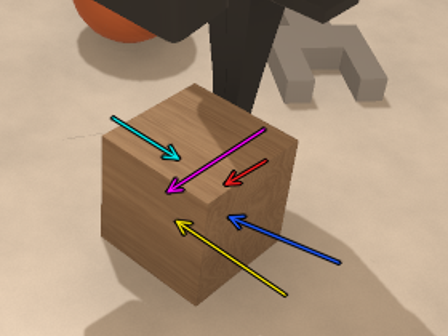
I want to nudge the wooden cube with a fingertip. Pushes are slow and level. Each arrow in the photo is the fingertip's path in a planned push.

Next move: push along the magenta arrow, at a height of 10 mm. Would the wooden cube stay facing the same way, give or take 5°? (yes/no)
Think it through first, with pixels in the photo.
The push goes from [263, 129] to [168, 191].
In the photo, it goes mostly left.
The center of mass is at [195, 190]. Projected to the push's height, it's at [192, 222].
The push's line passes above the center of mass.
Pushing left, above the center of mass, turns it counterclockwise.
Answer: no
